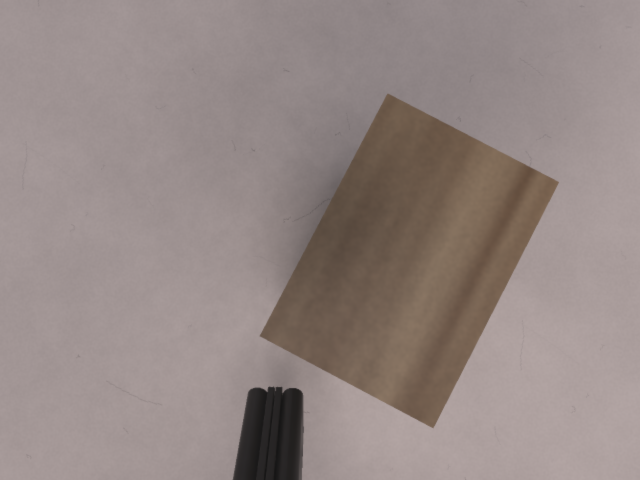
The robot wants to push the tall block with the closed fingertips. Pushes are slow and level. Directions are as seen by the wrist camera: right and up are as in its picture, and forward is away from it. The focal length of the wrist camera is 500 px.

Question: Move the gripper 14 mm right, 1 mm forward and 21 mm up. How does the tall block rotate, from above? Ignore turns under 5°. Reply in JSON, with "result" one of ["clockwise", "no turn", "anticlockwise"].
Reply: {"result": "no turn"}
